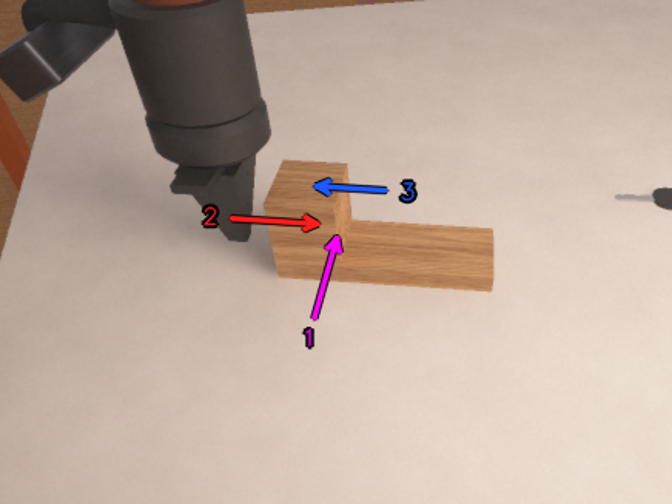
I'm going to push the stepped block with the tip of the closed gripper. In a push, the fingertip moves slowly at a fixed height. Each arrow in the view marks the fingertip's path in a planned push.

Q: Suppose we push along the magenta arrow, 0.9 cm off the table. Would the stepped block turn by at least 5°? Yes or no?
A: Yes
